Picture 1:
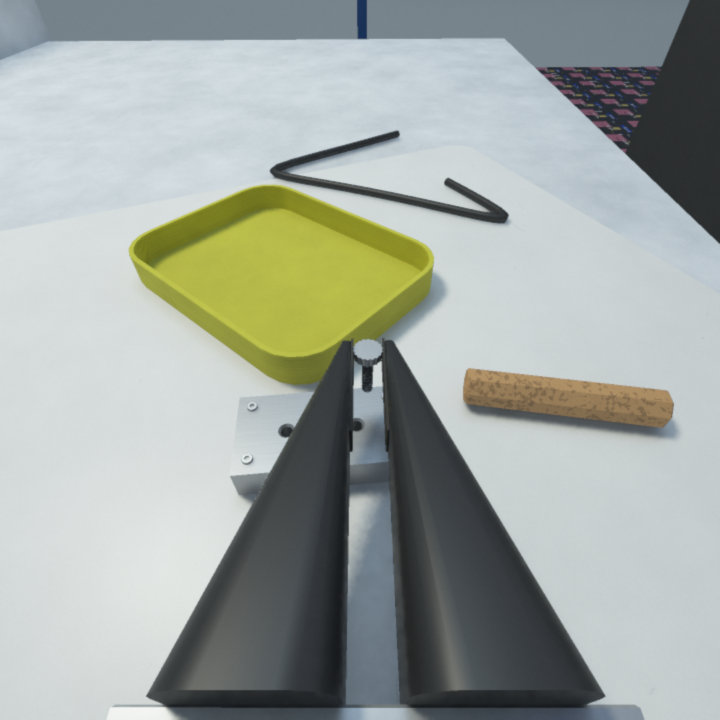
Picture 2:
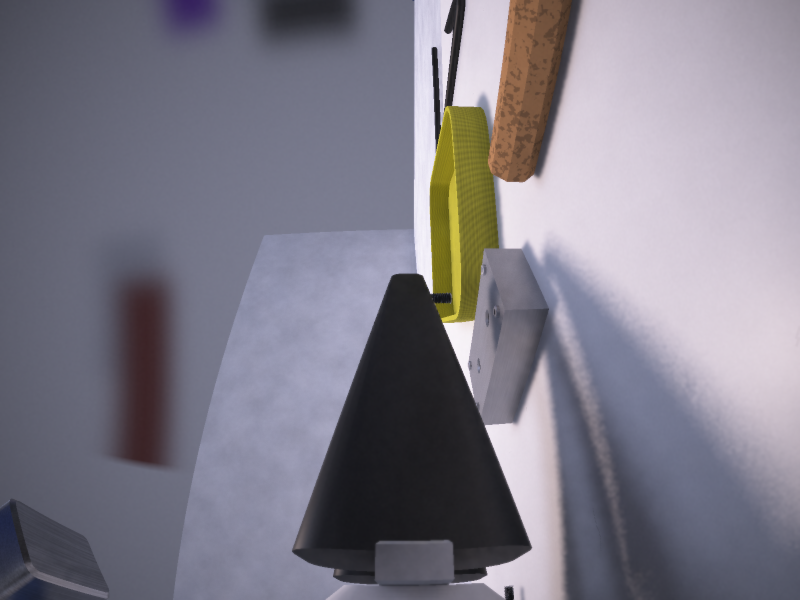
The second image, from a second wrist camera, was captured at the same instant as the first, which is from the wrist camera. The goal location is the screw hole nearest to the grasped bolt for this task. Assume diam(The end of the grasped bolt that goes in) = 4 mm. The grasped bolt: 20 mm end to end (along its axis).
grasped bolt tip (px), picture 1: (367, 388)
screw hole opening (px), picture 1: (356, 424)
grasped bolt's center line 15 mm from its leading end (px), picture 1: (367, 359)
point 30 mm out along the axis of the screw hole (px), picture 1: (355, 369)
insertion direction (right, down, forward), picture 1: [0.01, 0.69, 0.72]
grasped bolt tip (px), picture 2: (450, 298)
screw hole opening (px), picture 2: (487, 318)
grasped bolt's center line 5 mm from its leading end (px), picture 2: (436, 298)
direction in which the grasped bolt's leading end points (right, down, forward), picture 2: [1.00, -0.02, 0.01]
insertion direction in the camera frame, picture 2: [1.00, -0.02, 0.00]
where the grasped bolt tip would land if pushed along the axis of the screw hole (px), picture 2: (485, 297)
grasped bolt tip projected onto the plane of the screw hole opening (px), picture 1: (367, 410)
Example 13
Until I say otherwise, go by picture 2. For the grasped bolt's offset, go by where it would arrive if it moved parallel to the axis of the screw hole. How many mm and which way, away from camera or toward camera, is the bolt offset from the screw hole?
2 mm away from the camera.
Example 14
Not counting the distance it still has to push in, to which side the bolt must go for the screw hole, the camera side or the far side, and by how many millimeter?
To the camera side, 2 mm.
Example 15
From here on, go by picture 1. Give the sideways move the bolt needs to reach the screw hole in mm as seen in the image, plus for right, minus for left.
-4 mm
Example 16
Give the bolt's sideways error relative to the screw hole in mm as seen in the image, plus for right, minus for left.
+4 mm
